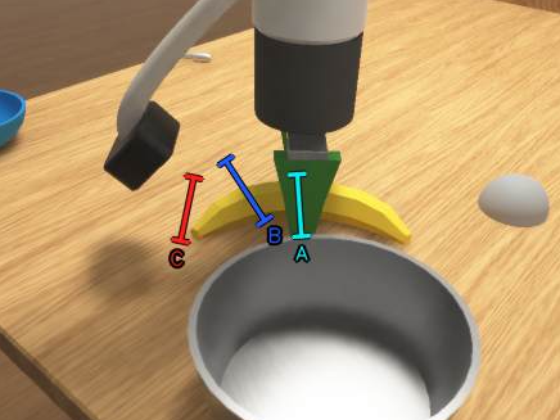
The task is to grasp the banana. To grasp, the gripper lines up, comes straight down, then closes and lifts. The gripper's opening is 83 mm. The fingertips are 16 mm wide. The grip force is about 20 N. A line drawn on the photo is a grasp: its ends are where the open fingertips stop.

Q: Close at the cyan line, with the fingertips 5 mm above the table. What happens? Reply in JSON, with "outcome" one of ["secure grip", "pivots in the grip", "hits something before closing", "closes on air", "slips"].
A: {"outcome": "secure grip"}
